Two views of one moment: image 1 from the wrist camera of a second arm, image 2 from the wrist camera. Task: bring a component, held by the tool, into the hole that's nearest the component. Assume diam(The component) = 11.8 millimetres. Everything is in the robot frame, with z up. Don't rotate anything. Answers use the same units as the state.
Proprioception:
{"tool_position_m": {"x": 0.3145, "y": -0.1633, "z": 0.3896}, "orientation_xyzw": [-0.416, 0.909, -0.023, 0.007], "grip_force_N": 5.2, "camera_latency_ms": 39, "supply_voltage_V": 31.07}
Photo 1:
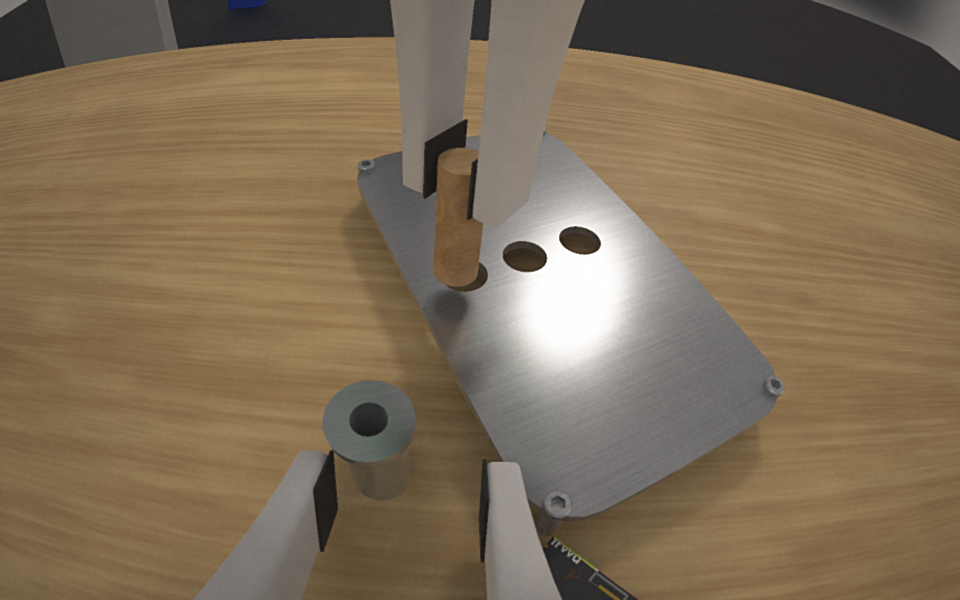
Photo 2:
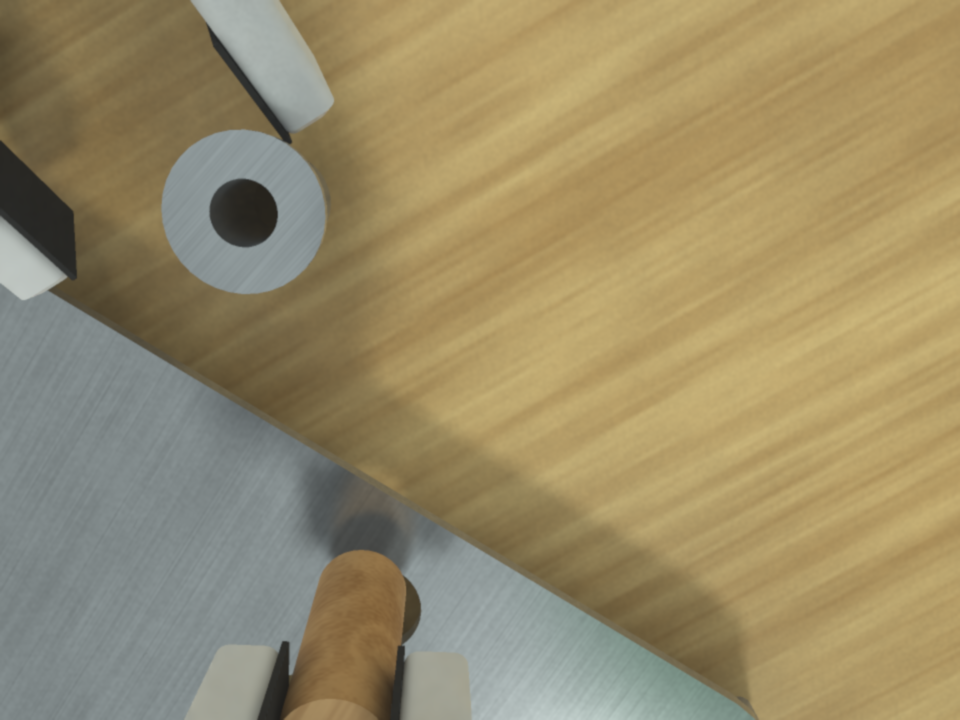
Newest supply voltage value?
31.07 V
